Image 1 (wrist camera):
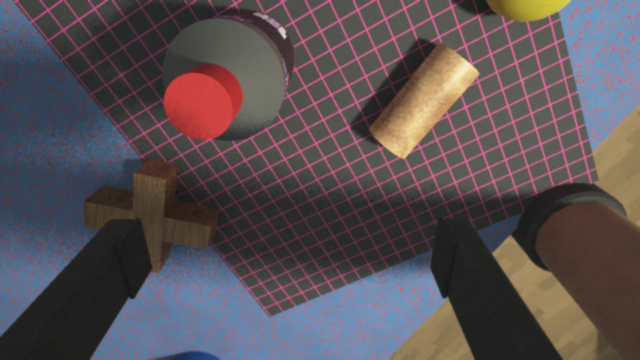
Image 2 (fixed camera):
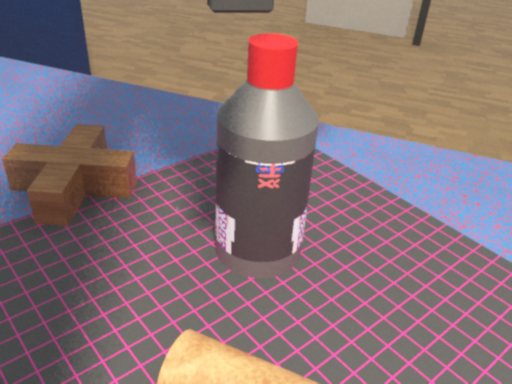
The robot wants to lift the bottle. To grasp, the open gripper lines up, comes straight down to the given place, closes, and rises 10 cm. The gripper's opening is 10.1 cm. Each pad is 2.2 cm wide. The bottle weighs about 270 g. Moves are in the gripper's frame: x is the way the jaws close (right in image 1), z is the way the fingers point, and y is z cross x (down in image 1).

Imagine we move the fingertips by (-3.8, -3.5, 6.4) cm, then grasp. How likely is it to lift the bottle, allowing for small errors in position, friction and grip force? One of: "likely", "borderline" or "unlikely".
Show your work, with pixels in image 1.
Open fingertips: (105, 99) and (324, 98)
Their height above the table: 13.3 cm
Way in: clear.
The fingers overlap it by 2.1 cm from their tips.
Width at the pads: 2.7 cm
Once gripped, the pads press on it head-on.
Weight: about 270 g
Center of mass: (239, 69), 0.2 cm horizontally from the middle of where it's gripped
The pads can hold that.
Answer: likely
